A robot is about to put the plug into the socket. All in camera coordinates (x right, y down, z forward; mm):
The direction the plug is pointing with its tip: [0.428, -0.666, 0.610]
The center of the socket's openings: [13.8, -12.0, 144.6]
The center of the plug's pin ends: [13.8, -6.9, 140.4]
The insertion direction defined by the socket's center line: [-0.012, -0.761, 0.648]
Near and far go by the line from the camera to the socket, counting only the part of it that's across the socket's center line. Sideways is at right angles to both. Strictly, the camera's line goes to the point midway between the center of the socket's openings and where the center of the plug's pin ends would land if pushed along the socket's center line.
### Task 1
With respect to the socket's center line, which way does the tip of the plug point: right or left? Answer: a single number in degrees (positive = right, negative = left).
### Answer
25

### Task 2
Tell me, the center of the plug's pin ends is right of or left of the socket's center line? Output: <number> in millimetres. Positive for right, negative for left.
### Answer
0

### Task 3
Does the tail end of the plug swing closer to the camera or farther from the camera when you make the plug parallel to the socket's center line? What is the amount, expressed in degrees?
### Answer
farther, 6°
